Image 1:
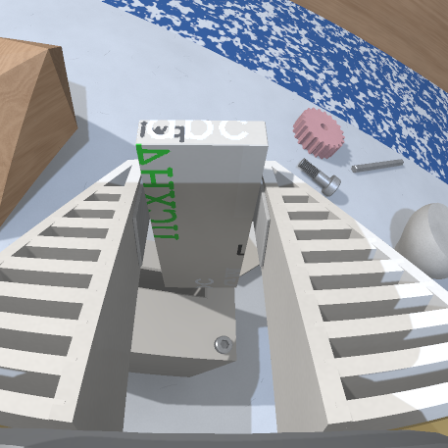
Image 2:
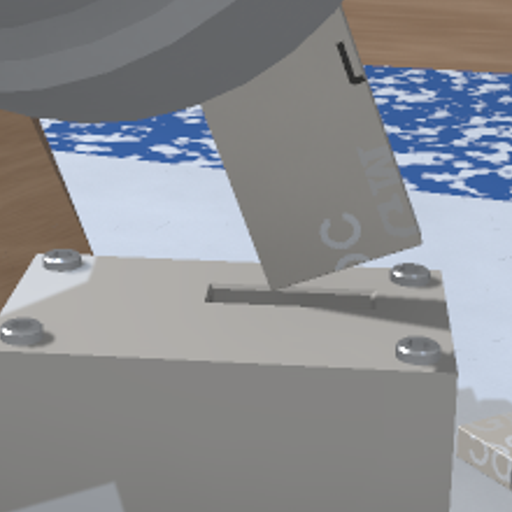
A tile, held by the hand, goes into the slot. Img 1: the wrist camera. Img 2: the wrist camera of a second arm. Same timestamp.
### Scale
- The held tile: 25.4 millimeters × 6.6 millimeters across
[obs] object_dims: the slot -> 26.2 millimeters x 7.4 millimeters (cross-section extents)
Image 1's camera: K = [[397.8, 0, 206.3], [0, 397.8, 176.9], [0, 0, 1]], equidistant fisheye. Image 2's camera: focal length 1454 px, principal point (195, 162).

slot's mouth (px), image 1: (172, 282)
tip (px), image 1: (200, 279)
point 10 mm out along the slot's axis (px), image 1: (180, 272)
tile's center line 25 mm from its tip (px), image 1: (201, 249)
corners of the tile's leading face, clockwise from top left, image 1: (165, 270), (236, 271), (236, 287), (165, 287)
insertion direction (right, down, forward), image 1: [-0.37, 0.55, 0.75]
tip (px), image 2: (346, 261)
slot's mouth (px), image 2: (290, 296)
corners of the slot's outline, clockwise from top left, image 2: (213, 284), (371, 291), (371, 308), (208, 300)
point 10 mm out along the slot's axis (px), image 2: (292, 238)
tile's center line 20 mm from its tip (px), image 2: (305, 149)
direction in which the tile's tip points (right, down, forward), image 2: [0.35, 0.91, 0.23]
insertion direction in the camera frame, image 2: [-0.01, 0.96, 0.28]
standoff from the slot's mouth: 6.3 mm
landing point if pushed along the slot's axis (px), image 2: (345, 298)
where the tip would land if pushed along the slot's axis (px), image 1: (194, 285)
